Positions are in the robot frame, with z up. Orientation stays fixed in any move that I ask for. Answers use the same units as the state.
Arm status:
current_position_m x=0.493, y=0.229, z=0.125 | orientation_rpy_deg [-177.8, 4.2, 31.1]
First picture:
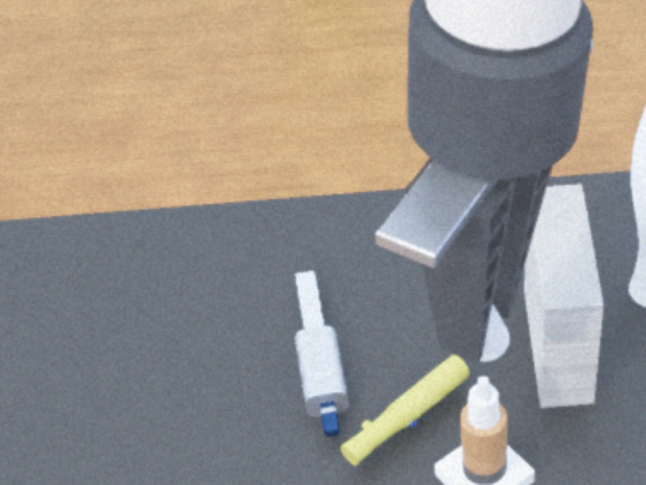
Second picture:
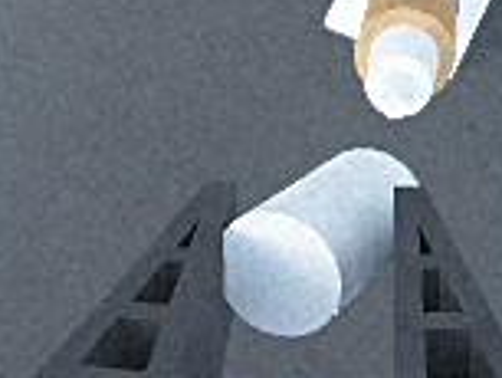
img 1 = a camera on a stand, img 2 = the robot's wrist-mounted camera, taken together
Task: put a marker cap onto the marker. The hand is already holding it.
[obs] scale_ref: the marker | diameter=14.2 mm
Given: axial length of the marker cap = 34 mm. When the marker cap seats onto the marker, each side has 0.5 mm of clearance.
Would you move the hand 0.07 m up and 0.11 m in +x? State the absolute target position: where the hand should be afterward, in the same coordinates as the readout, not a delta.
x=0.603, y=0.229, z=0.195

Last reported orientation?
[-177.8, 4.2, 31.1]
